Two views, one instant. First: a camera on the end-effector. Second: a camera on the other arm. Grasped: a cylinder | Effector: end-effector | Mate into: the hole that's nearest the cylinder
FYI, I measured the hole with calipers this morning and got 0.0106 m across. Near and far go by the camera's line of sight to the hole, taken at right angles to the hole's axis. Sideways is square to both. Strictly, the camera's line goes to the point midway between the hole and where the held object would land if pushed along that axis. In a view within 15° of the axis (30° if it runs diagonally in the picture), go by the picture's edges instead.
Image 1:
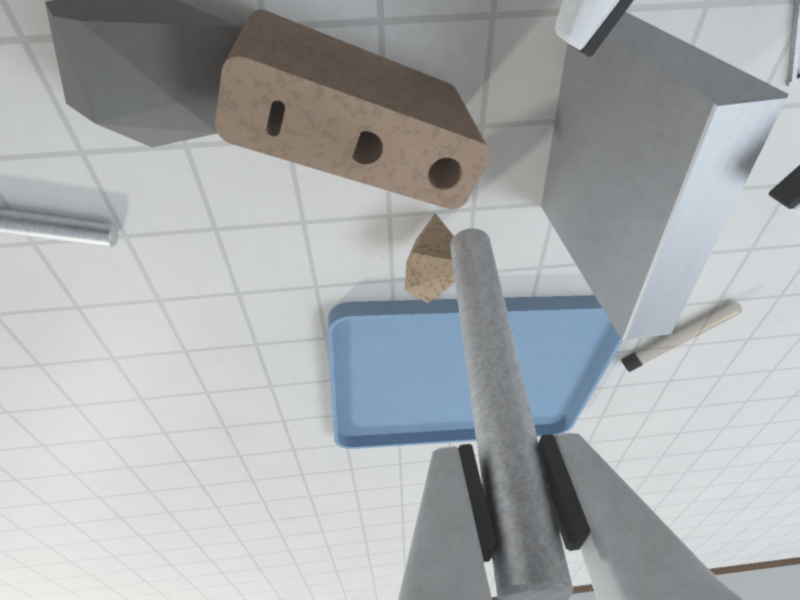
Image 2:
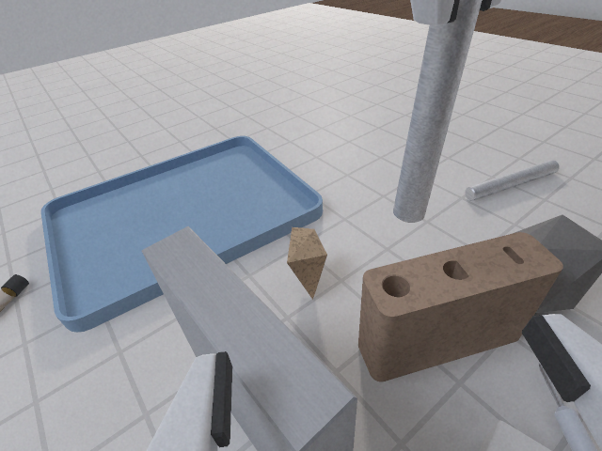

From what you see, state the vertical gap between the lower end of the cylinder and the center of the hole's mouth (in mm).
35.9 mm
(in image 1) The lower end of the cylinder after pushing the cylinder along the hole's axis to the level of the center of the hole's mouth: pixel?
[445, 174]
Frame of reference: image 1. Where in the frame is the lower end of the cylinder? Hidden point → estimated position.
[470, 243]
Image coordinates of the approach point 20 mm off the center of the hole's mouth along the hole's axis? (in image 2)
[402, 249]
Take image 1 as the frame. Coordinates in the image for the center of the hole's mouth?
[445, 174]
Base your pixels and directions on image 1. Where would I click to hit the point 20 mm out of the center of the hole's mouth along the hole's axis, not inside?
[457, 208]
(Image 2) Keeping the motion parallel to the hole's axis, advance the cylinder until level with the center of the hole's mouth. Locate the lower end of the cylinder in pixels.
[396, 285]
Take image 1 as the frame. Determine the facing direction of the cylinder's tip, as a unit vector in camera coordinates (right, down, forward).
[0.00, -0.69, 0.72]
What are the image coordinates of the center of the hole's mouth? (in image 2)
[396, 285]
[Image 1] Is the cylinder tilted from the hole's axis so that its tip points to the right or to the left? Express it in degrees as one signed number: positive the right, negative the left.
+5.7
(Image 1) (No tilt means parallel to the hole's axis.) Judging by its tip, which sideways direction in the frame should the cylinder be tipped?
Left
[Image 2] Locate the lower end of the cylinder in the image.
[408, 214]
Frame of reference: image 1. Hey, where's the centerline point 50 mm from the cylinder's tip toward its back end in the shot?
[501, 415]
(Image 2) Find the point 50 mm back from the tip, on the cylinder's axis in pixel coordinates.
[447, 45]
